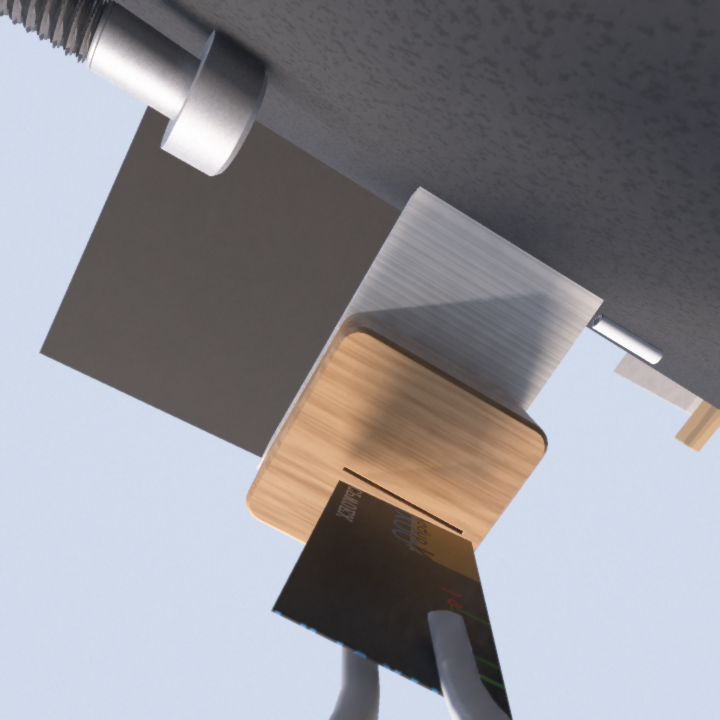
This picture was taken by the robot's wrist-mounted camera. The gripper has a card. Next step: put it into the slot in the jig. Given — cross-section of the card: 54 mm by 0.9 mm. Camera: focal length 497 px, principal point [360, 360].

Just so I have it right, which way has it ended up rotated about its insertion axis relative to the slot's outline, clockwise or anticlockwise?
Anticlockwise

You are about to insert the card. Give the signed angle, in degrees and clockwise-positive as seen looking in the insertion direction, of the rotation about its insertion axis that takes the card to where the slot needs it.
+7.4°

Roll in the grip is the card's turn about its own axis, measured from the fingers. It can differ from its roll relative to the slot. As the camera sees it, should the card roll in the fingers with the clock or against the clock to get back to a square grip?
against the clock

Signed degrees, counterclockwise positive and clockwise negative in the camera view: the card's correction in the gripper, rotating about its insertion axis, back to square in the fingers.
25.4°

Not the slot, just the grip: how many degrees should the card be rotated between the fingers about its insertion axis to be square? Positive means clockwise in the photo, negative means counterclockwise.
-25.4°

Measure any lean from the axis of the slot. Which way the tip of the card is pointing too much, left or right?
It points too much to the right.

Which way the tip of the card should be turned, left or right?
It should be turned to the left.

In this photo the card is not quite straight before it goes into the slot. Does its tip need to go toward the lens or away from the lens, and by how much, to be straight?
Toward the lens, 9.7°

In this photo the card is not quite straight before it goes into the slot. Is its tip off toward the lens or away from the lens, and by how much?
Away from the lens, 9.7°

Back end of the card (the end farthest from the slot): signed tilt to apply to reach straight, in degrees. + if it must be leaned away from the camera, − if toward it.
9.7°
